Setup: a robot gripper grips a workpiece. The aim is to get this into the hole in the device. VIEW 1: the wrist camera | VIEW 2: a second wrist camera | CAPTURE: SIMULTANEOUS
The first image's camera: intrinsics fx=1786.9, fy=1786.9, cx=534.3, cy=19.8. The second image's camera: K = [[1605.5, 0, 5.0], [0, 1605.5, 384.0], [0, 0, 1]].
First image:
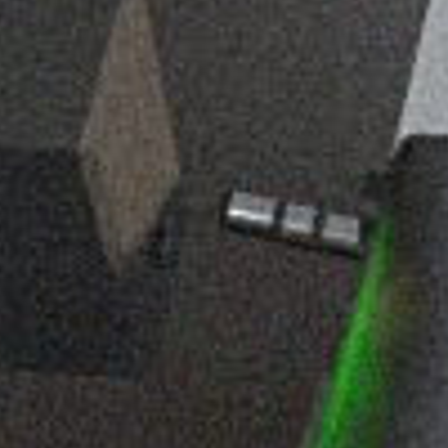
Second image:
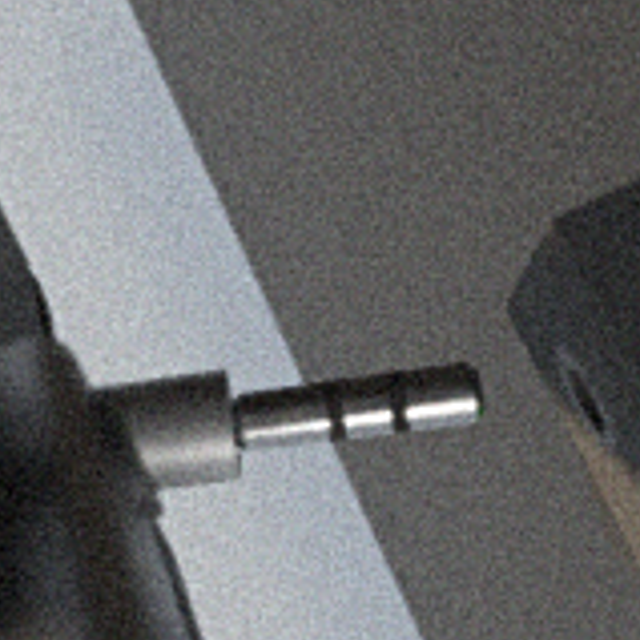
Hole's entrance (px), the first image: (158, 245)
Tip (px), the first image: (221, 208)
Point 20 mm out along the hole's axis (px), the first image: (402, 262)
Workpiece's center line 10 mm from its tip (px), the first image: (335, 235)
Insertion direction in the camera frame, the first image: [-1.00, -0.06, 0.02]
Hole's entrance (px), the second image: (587, 400)
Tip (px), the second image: (480, 390)
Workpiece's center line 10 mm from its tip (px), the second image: (302, 414)
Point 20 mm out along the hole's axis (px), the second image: (236, 559)
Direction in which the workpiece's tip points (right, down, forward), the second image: [0.97, -0.14, -0.19]
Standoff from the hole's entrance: 4 mm
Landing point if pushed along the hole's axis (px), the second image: (541, 363)
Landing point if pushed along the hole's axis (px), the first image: (179, 205)
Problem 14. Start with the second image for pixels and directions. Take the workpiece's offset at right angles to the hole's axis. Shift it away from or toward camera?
Toward
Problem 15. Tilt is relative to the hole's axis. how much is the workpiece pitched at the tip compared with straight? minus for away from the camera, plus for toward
+2°
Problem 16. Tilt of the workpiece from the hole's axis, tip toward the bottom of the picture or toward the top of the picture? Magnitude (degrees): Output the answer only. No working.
17° down
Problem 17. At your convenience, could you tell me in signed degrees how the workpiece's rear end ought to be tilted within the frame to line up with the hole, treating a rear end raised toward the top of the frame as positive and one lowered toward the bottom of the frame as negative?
-17°
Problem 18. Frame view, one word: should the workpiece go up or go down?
down
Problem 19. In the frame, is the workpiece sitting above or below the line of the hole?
Above
